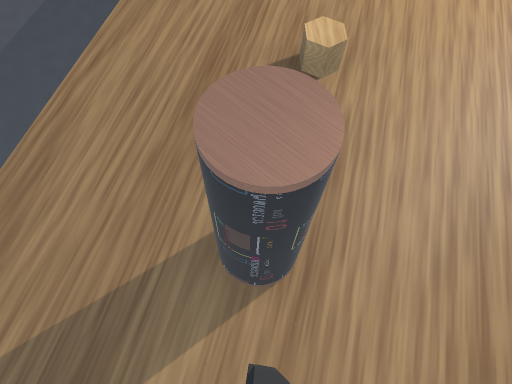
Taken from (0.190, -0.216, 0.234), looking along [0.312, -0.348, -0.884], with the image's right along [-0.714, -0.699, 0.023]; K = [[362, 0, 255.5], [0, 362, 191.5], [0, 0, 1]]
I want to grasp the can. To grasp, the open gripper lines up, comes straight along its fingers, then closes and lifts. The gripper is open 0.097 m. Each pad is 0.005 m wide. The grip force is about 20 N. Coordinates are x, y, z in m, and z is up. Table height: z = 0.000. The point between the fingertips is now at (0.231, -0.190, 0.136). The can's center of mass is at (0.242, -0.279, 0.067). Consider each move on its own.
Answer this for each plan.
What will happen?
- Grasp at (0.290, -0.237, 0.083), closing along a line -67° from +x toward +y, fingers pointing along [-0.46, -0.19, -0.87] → The fingers miss it, and close on air.
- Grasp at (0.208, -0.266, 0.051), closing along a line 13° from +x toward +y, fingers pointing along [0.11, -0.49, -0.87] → A finger hits the can on the way in.
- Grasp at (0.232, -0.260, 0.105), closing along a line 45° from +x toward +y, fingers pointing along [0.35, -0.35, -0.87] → A finger catches its edge, and pushes it aside.
